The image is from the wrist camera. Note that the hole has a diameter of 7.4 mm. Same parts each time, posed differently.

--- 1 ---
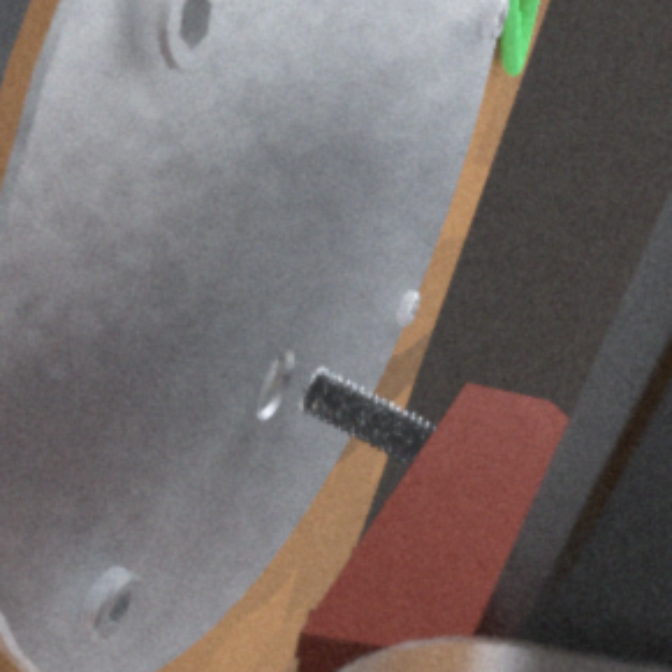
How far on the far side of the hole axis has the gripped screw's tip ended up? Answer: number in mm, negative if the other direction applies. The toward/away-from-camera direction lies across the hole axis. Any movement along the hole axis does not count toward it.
+1
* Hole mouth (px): [276, 385]

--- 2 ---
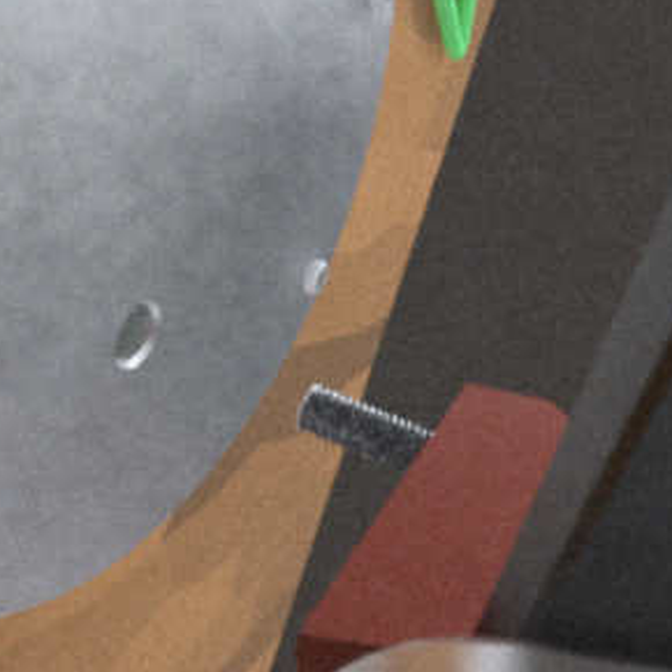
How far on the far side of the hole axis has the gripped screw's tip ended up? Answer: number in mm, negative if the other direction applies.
0
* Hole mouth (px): [138, 335]

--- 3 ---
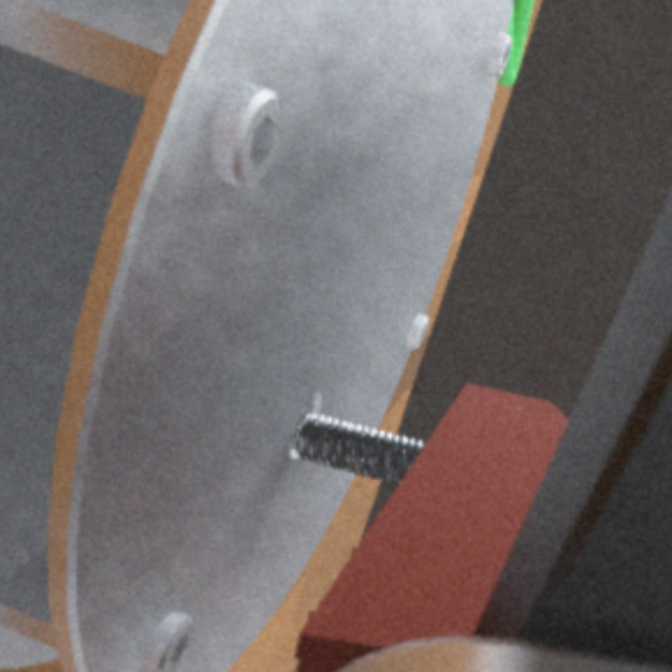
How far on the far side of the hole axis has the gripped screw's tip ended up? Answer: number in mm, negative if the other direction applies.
-1
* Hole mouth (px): [306, 425]

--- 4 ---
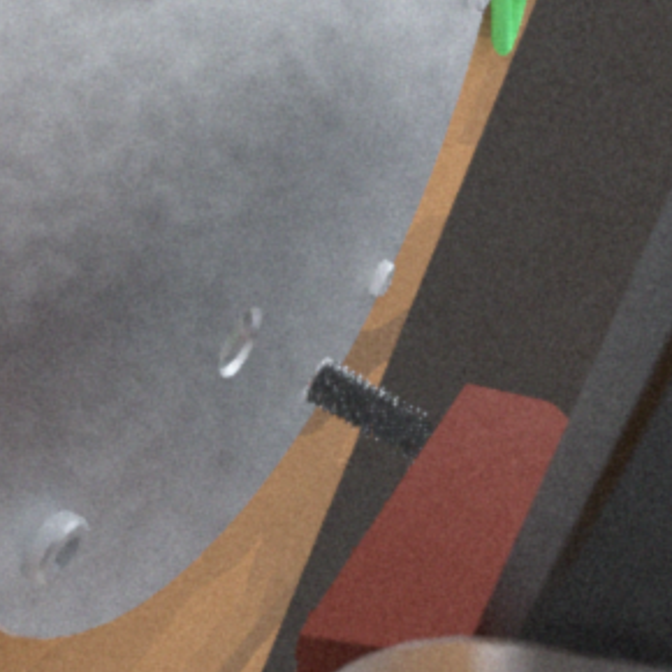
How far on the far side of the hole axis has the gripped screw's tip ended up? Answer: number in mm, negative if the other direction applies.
0
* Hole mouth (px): [240, 342]

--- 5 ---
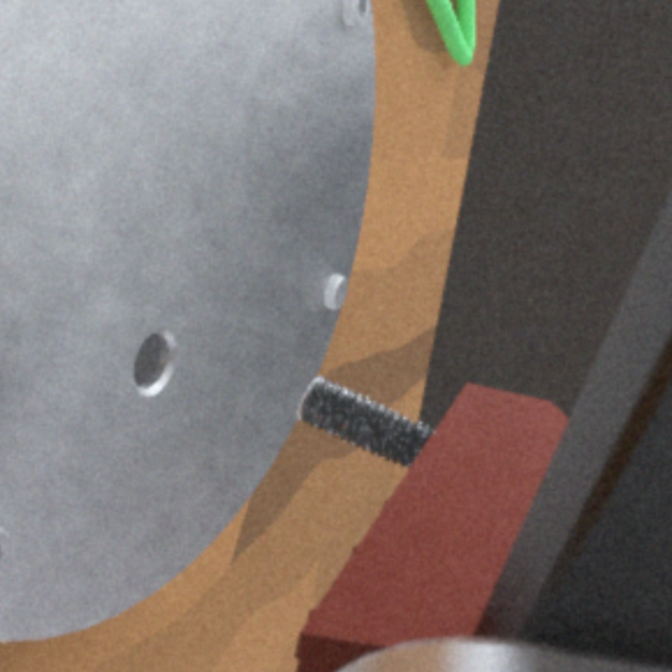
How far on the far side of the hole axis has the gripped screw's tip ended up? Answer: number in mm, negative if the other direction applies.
-5
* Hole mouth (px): [155, 362]

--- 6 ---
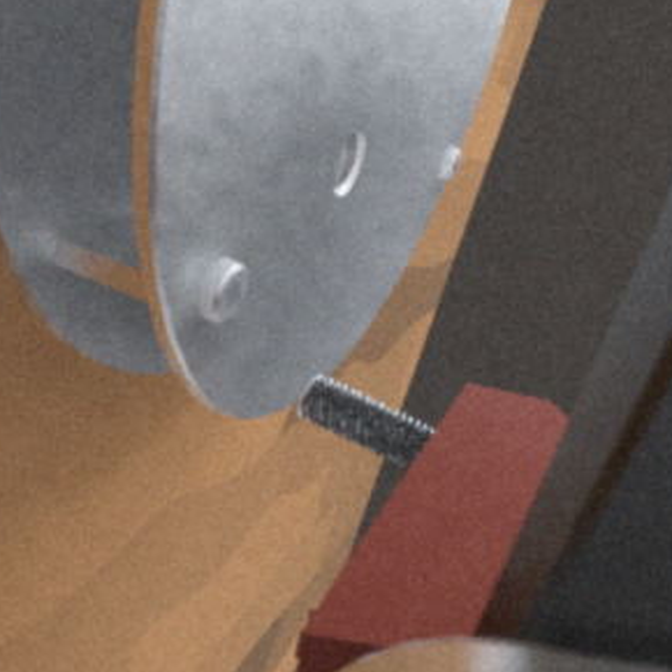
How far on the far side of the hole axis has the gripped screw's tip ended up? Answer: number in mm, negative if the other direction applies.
-10
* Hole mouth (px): [349, 163]

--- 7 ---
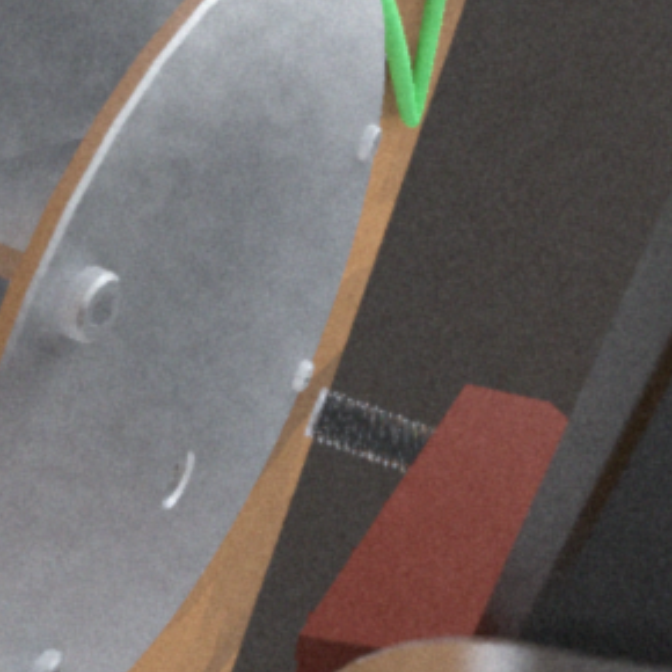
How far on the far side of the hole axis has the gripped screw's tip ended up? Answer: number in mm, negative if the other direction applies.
-30
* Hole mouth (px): [178, 480]

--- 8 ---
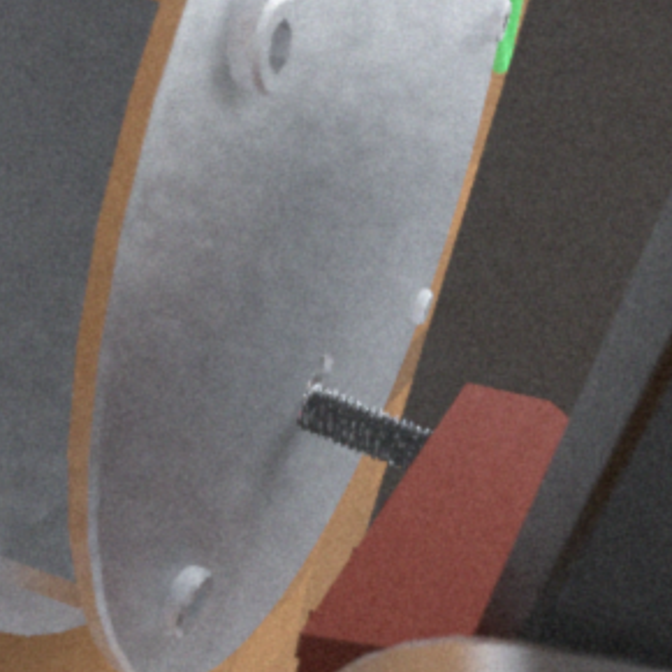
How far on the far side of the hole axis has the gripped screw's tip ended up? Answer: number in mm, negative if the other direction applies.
-3
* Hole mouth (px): [317, 386]
